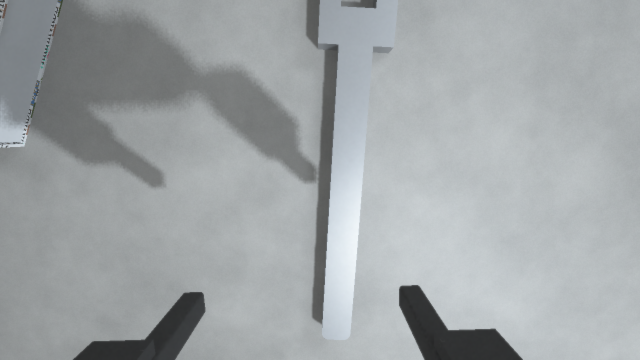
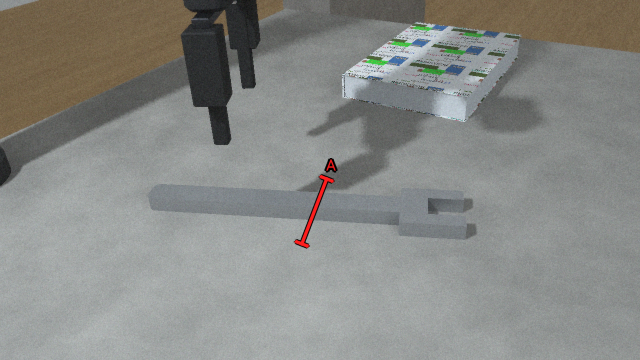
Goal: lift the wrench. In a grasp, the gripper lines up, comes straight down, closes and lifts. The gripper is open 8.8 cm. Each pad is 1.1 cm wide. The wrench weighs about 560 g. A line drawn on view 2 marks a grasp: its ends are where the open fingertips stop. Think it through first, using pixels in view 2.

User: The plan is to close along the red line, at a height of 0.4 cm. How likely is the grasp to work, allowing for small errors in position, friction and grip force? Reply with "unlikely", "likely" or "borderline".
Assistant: Open fingertips: (301, 243) and (326, 178)
Way in: clear.
The fingers overlap it by 0.8 cm from their tips.
Width at the pads: 2.0 cm
Once gripped, the pads press on it head-on.
Weight: about 560 g
Center of mass: (315, 206), 0.1 cm horizontally from the middle of where it's gripped
The pads can hold that.
Answer: likely
